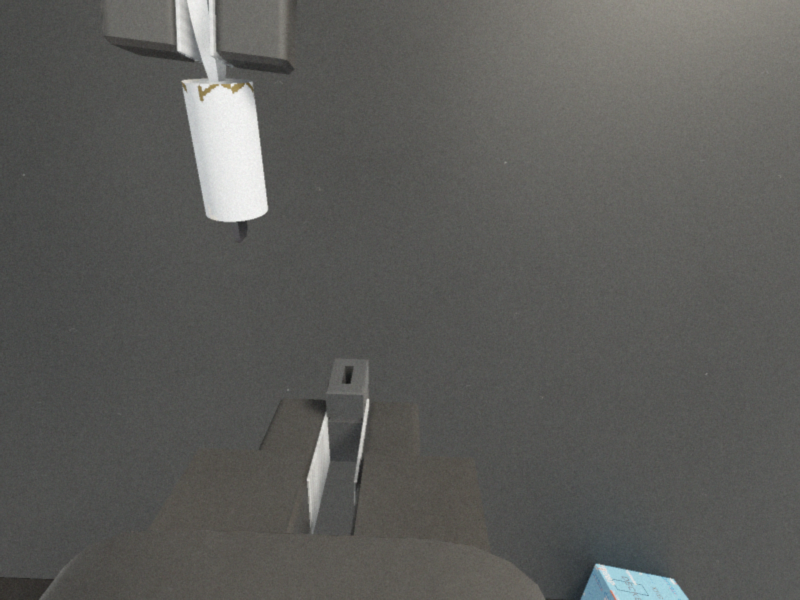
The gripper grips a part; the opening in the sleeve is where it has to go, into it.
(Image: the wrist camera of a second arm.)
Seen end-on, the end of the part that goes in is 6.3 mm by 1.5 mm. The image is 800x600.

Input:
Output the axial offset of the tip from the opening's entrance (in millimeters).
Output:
30.4
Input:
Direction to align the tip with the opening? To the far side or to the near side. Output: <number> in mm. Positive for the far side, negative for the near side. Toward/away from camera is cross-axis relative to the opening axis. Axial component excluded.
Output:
-16.4
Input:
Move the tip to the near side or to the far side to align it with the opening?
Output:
near side
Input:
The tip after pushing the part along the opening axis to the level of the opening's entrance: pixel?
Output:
[258, 347]
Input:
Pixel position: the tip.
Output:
[241, 239]
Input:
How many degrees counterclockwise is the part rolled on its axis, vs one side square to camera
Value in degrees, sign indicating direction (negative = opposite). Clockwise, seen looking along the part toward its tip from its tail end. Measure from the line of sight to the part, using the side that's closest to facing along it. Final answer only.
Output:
-19
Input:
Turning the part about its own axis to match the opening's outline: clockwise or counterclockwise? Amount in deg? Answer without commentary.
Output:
2° clockwise
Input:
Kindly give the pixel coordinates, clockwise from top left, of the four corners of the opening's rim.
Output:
[345, 365], [353, 366], [350, 383], [341, 383]
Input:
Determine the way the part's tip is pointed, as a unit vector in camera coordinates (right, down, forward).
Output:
[-0.02, 0.87, 0.49]
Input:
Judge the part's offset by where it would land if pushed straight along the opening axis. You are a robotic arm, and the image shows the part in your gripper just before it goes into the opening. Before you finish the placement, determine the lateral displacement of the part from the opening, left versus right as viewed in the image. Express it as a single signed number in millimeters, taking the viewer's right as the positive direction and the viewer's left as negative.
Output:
-21.5 mm
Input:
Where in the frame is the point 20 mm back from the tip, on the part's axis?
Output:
[228, 150]
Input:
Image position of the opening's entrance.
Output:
[347, 374]
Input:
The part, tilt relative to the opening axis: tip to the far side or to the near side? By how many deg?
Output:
0°
